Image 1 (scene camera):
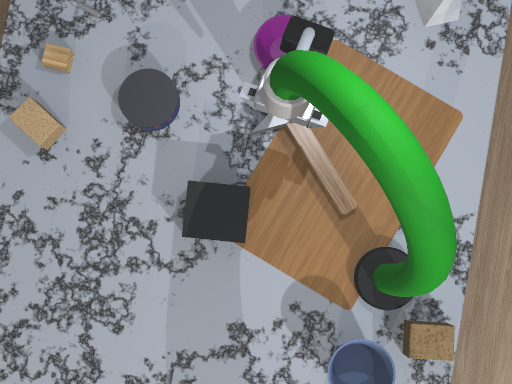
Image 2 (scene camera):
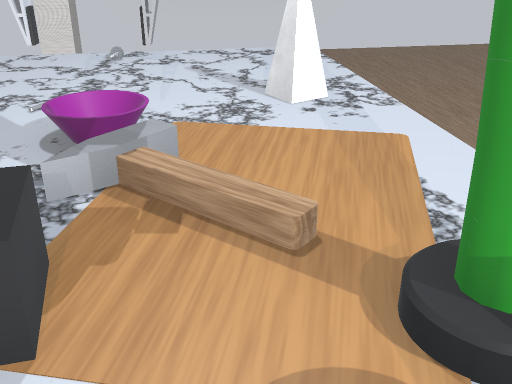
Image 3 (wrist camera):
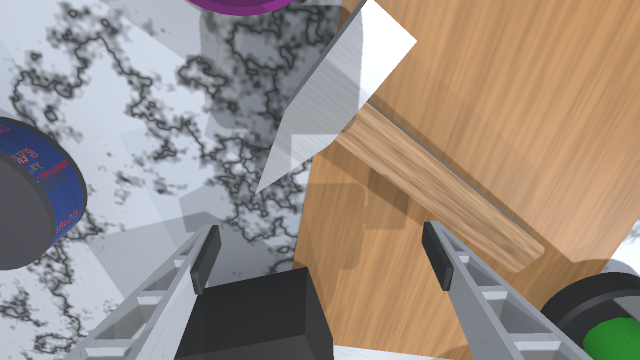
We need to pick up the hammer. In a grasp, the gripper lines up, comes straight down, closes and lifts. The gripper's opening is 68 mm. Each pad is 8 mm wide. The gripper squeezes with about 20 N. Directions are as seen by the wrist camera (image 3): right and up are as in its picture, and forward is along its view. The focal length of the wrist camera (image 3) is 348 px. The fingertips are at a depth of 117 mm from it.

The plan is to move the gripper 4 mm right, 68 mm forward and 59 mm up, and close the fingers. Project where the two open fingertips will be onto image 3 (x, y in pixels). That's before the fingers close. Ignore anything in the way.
[265, 102] and [393, 100]

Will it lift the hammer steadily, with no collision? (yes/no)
yes

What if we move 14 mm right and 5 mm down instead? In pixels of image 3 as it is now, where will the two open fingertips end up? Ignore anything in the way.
[262, 248] and [464, 245]
